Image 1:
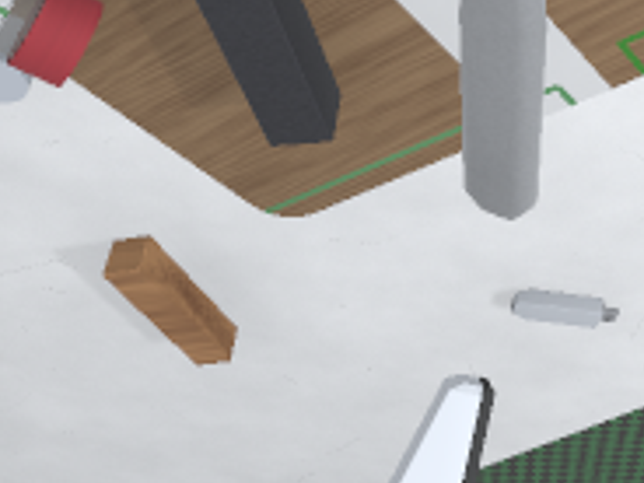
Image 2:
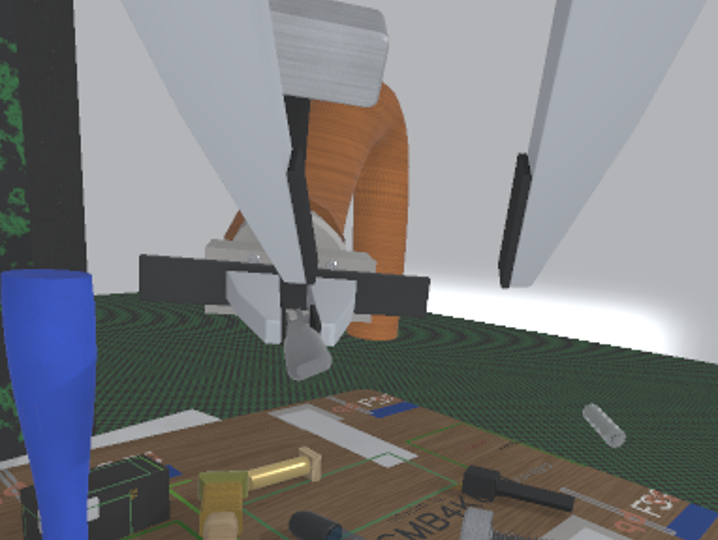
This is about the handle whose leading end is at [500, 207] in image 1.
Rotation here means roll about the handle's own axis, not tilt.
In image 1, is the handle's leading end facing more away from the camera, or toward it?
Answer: Away
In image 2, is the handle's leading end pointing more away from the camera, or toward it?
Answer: Toward
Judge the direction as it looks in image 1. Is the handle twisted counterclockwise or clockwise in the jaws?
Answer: Clockwise
